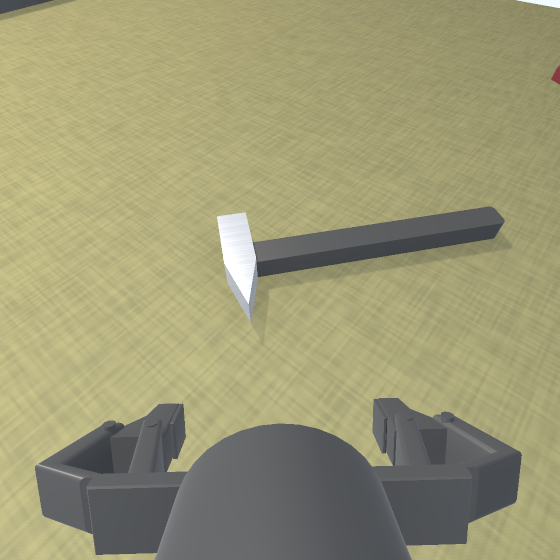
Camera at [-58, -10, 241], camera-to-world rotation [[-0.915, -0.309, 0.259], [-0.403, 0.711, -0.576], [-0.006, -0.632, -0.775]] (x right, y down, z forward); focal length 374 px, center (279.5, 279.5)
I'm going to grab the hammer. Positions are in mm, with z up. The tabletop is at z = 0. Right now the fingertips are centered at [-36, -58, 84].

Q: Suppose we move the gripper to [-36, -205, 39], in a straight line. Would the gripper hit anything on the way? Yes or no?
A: No

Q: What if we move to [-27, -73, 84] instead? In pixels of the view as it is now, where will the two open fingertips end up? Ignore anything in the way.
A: [186, 381] and [361, 376]

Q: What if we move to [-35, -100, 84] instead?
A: [230, 339] and [393, 335]
